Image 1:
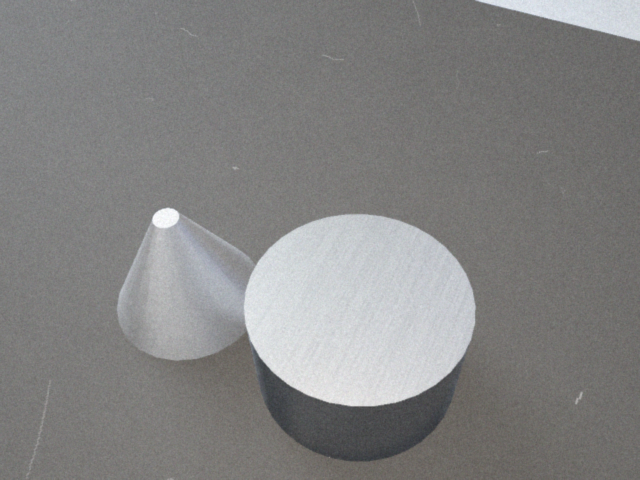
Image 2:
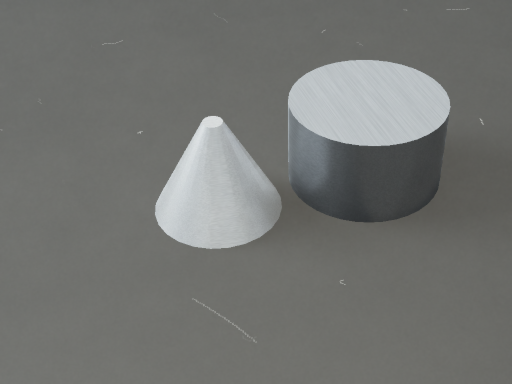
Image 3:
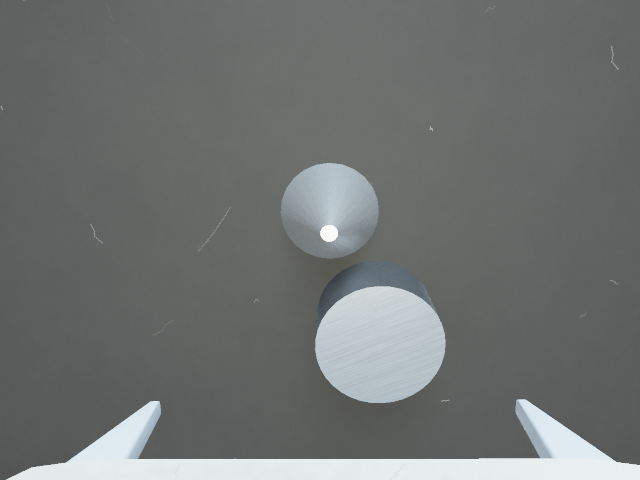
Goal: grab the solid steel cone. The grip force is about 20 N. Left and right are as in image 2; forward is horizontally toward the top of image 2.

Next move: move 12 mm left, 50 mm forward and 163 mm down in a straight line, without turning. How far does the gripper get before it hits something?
About 134 mm
